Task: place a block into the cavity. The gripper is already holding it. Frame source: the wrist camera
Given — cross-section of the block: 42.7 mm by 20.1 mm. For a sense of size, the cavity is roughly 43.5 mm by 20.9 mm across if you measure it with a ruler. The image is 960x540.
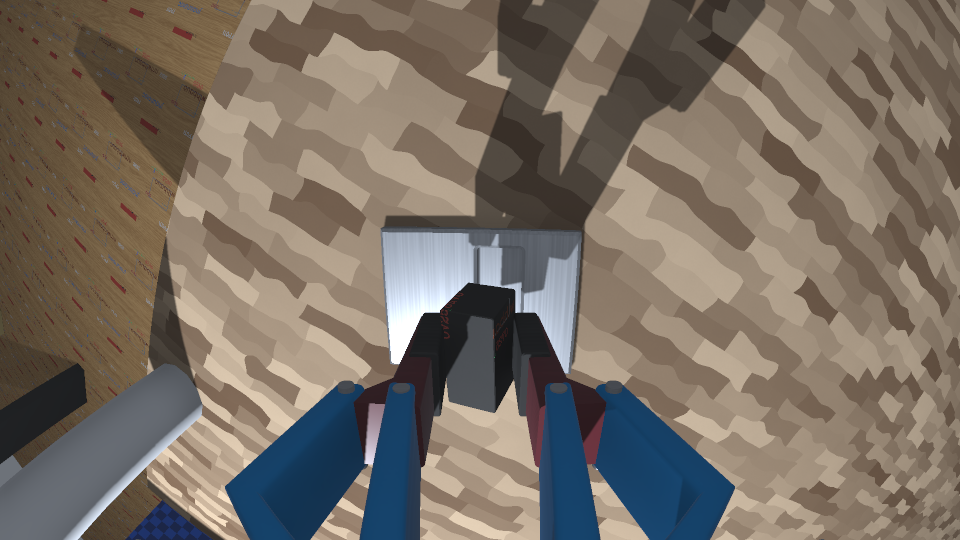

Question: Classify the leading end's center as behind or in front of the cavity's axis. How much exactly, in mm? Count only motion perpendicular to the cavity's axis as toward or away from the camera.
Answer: 7 mm behind

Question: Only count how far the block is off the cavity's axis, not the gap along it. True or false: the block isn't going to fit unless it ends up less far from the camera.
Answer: True

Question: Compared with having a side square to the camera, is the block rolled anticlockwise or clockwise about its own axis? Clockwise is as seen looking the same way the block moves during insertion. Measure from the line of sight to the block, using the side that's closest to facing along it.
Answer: Anticlockwise

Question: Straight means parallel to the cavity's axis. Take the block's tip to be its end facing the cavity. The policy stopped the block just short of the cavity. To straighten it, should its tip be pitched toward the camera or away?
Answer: Its tip should be pitched away from the camera.

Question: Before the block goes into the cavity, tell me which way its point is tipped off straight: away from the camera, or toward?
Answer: Toward

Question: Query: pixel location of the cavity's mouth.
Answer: (498, 293)

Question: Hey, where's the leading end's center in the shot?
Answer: (492, 332)

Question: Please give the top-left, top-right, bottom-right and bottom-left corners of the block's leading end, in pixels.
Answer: (467, 281), (515, 288), (515, 378), (471, 369)

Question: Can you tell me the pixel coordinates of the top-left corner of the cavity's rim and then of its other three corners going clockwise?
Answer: (476, 248), (522, 249), (519, 336), (476, 334)

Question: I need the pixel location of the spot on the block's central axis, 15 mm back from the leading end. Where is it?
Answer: (477, 352)

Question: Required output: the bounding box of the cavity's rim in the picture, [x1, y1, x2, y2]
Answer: [476, 248, 522, 336]

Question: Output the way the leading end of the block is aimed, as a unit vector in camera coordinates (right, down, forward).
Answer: [0.38, -0.38, 0.84]

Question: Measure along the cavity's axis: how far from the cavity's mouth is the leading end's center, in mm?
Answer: 30 mm

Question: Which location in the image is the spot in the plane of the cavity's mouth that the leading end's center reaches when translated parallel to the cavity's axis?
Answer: (497, 306)
